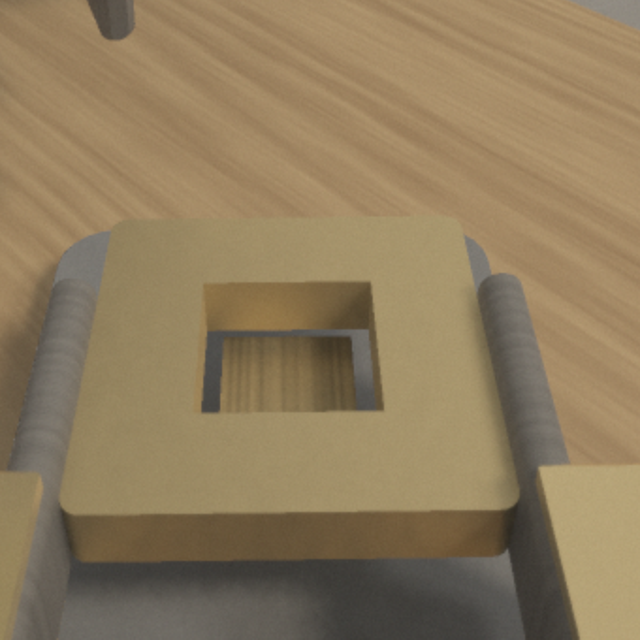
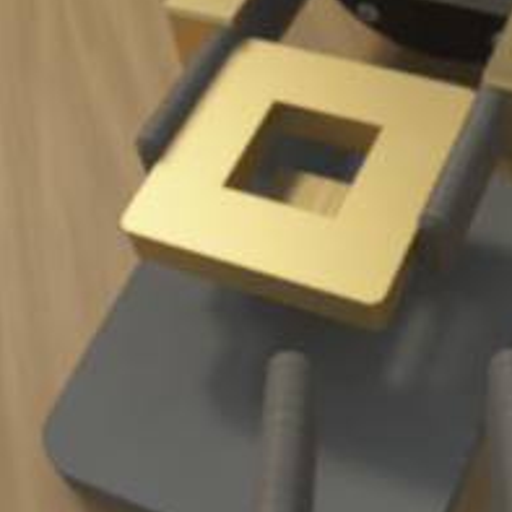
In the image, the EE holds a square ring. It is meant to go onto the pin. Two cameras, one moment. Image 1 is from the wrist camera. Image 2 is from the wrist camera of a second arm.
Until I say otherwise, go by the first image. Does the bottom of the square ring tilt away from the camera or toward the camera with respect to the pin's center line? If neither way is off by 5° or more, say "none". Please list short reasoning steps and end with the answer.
If it were straight, the square ring would be seen about 42° from end-on
It's seen about 42° from end-on
Its top leans 42 - 42 = 0°
Answer: none

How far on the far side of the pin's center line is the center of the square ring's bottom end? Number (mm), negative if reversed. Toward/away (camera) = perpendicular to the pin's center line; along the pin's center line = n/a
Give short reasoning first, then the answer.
The first image: bottom at [288, 391], pin at [288, 384]
The second image: bottom at [309, 187], pin at [302, 213]
Let g be the gap along the axis, d the offset away from the first image's camera, and s the offset to the right in the first image
s ≈ 0.0 mm
In the first image it looks -0.9 mm out along the axis: 0.67 g + 0.74 d = -0.9
In the second image it looks 4.6 mm out along the axis: 0.62 g - 0.65 d + 0.44 s = 4.6
Solving: g = 3.2 mm, d = -4.1 mm
Answer: -4.1
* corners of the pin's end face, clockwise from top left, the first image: [223, 337], [351, 335], [359, 436], [218, 438]
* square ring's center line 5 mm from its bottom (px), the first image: [288, 365]
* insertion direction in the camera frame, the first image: [0.01, 0.79, 0.61]
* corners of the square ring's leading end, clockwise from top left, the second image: [249, 68], [480, 124], [383, 335], [130, 255]
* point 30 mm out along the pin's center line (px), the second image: [279, 105]
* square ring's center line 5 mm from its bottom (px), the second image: [305, 170]
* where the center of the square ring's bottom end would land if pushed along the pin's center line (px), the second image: [311, 197]
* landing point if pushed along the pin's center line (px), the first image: [288, 407]
